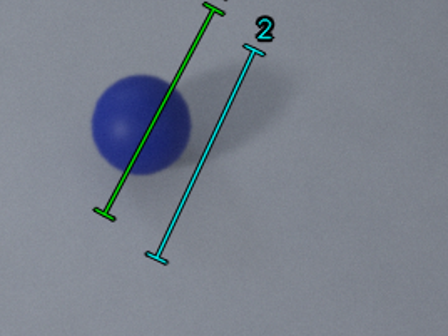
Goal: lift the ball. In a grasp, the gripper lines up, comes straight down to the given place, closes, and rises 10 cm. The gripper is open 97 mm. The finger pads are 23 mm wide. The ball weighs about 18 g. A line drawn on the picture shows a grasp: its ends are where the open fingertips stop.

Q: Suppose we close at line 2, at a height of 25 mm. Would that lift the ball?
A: No.
